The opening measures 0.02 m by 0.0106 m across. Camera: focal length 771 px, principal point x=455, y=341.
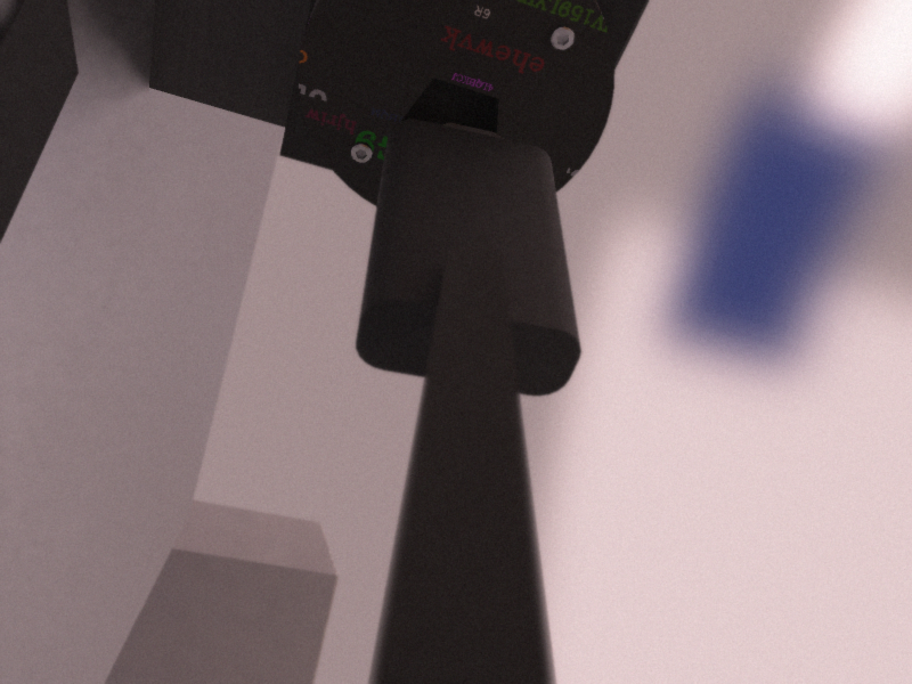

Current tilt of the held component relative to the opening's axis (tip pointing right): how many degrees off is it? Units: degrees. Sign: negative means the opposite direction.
1
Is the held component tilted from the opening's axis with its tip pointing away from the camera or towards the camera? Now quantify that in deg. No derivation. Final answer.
0 degrees
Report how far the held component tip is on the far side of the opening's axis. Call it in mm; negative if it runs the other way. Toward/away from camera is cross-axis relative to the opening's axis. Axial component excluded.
1.5
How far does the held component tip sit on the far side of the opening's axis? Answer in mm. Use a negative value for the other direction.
1.5
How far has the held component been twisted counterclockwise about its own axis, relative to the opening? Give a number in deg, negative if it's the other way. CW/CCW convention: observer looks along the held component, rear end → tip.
5
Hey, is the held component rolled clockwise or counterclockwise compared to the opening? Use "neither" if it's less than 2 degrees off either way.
Counterclockwise
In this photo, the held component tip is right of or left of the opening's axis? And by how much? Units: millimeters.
1.8 mm right
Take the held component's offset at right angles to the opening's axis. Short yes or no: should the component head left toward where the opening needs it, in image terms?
Yes
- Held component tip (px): x=467, y=142
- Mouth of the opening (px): x=457, y=113
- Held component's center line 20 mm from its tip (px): x=468, y=201
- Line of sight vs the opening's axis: 27 degrees
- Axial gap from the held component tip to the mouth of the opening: 8.9 mm
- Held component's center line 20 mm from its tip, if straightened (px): x=470, y=201
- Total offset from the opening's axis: 2.4 mm
